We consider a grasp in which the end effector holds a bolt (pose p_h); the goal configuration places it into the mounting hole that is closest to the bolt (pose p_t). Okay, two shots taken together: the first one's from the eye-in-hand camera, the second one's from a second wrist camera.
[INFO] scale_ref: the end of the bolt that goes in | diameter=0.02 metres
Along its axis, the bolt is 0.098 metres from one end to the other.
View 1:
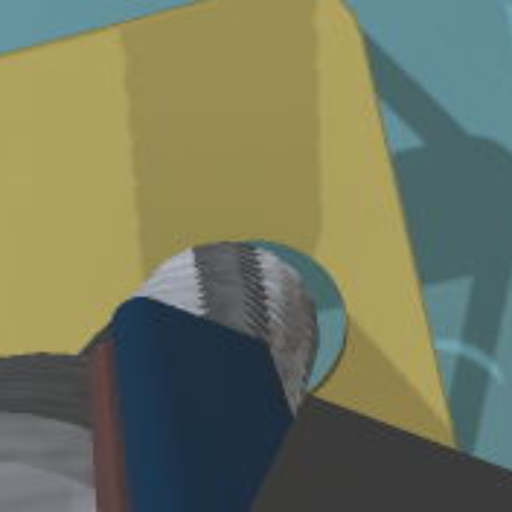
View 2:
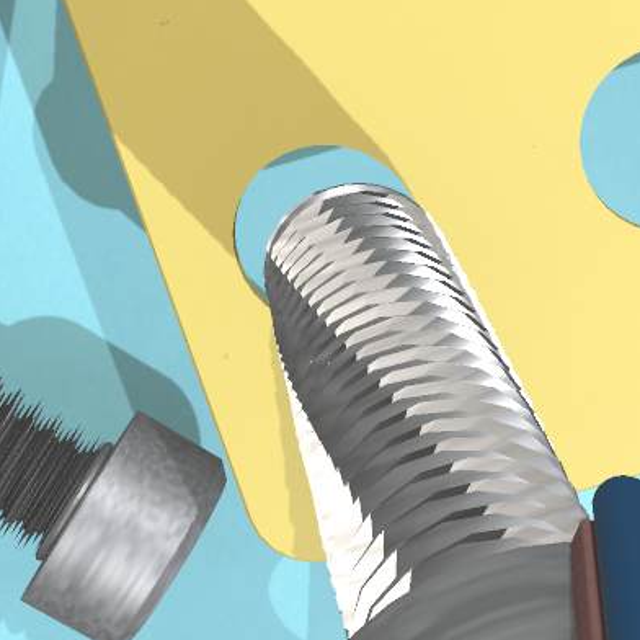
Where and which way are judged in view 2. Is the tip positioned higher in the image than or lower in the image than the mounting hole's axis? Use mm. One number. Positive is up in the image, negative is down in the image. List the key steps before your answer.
Tip at (355, 267), mounting hole at (327, 238)
Gap along the axis ≈ 5.4 mm
Pushed straight in, it lands at (357, 255)
Its miss has a component of 16.9 px down in the image
Scale that way ≈ 8.96 px/mm
Offset = 16.9 / 8.96 = 1.9 mm
Answer: -1.9
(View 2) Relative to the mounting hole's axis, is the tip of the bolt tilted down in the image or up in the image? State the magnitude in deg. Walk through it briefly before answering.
Tip at (355, 267)
50 mm back along its center line: (441, 500)
If it were straight, that would be at (320, 424)
The difference has a component of 84.4 px down in the image
At about 12.02 px/mm, that's 84.4 / 12.02 = 7.0 mm
Its back end leans asin(7.0 / 50) = 8° that way, so its tip points up in the image
Answer: up, 8°
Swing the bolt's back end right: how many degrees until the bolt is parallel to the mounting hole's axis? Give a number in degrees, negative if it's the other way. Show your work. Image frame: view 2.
Tip at (355, 267)
50 mm back along its center line: (441, 500)
If it were straight, that would be at (320, 424)
The difference has a component of 118.7 px right
At about 12.87 px/mm, that's 118.7 / 12.87 = 9.2 mm
Its back end leans asin(9.2 / 50) = 11° that way, so its tip points left
Answer: -11
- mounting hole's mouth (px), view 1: (254, 329)
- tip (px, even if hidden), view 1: (228, 329)
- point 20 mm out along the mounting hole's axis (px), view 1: (269, 399)
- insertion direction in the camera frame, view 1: [0.05, -0.27, 0.96]
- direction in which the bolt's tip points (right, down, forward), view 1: [0.23, -0.12, 0.96]
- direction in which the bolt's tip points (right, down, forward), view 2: [-0.23, -0.43, 0.88]
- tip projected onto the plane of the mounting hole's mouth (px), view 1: (225, 312)
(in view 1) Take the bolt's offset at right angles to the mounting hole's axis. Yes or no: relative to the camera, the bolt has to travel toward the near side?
No
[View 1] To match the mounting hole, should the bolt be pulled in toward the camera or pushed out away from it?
Pushed out
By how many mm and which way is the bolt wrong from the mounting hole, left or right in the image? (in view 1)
2.7 mm left
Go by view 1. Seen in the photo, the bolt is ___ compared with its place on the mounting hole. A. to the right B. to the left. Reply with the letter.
B
